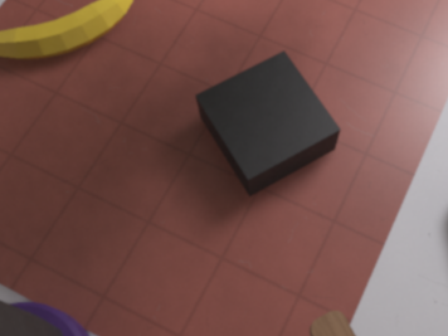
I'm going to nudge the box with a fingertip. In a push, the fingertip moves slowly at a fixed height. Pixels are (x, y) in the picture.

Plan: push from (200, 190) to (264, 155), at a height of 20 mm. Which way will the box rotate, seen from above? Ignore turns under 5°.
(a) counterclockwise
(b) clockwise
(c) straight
a

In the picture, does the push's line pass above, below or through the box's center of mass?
Below it

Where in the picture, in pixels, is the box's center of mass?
(267, 123)

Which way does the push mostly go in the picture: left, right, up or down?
right
